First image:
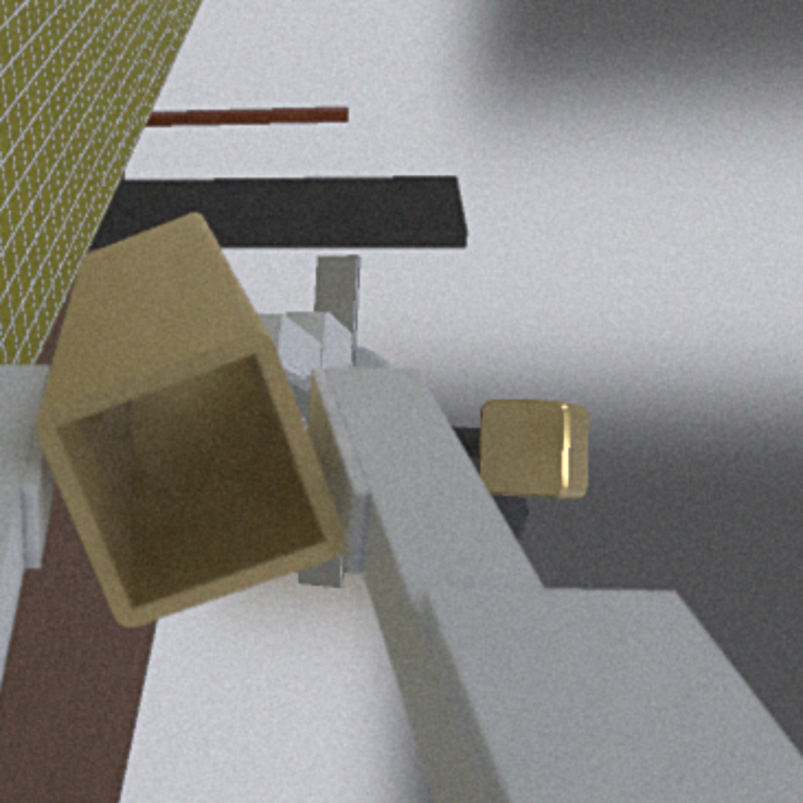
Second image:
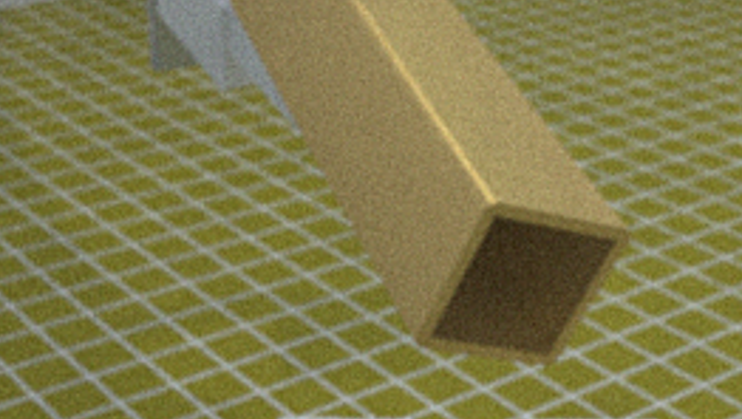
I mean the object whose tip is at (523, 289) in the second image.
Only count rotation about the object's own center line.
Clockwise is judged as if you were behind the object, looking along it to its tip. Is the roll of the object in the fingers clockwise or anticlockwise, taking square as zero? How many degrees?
21° anticlockwise
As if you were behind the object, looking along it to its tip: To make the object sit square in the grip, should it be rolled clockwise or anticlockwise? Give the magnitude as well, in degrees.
21° clockwise
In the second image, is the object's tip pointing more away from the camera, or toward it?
toward
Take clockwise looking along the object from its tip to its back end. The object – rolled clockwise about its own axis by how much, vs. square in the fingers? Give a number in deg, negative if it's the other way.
+21
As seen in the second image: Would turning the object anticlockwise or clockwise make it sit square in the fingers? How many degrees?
21° anticlockwise
